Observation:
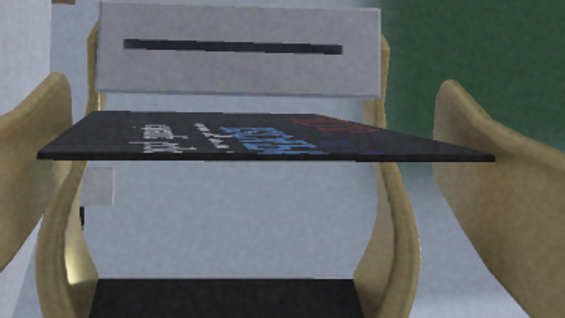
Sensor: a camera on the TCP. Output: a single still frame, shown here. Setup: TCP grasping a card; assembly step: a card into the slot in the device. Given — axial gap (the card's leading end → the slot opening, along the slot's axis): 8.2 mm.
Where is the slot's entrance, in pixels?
(234, 46)
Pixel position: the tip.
(209, 114)
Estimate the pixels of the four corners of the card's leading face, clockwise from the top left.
(99, 110), (314, 114), (314, 117), (99, 114)
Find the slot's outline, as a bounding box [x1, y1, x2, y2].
[123, 38, 342, 54]
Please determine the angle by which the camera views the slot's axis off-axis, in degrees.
5 degrees
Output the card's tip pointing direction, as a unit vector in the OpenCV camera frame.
[-0.17, 0.08, 0.98]
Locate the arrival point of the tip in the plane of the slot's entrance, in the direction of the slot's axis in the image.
(209, 113)
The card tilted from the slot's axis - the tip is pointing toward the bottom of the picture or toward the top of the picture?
up
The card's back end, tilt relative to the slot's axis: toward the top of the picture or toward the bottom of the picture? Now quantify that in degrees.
down, 2 degrees
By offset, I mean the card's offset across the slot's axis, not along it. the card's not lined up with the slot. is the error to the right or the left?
to the left
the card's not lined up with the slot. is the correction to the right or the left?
to the right
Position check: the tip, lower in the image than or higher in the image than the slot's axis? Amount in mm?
lower, 17 mm
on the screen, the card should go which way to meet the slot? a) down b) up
b
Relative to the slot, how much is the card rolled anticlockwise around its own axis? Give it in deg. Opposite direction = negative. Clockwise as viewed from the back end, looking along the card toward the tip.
0
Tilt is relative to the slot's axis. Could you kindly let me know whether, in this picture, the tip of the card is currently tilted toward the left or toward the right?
The tip is tilted toward the left.
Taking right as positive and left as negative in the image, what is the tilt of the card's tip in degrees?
-5°
